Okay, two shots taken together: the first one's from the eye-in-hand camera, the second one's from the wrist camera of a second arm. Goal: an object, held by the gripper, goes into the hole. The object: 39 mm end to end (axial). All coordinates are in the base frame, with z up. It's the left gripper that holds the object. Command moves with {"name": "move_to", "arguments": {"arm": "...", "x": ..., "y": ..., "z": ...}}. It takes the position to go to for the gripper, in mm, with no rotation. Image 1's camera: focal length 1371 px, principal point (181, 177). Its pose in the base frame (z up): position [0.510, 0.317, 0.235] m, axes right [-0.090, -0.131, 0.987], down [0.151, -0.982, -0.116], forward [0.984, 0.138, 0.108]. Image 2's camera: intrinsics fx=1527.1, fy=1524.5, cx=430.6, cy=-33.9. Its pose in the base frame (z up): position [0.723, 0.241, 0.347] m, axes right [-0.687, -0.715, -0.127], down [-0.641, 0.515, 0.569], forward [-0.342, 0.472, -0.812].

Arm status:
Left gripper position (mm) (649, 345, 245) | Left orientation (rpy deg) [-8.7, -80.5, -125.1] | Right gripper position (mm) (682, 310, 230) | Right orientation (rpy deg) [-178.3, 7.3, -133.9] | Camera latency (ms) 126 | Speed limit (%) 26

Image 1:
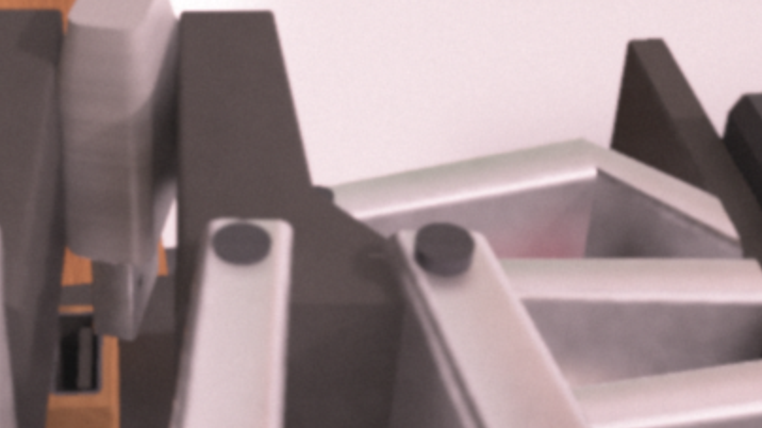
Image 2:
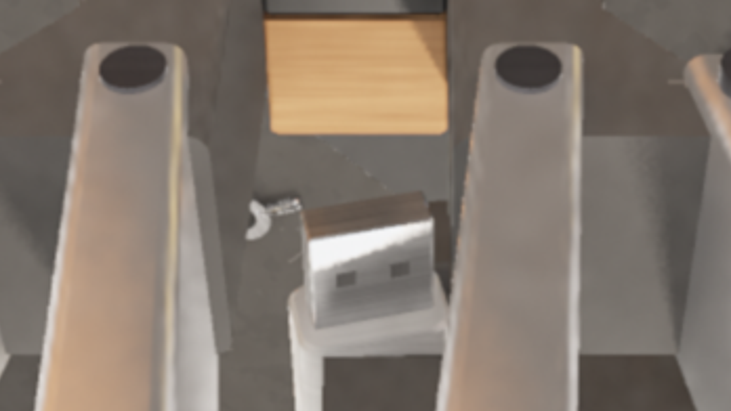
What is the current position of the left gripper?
(649, 345, 245)

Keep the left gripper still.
{"name": "move_to", "arguments": {"arm": "left", "x": 649, "y": 345, "z": 245}}

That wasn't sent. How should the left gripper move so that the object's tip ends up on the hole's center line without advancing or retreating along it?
{"name": "move_to", "arguments": {"arm": "left", "x": 650, "y": 346, "z": 239}}
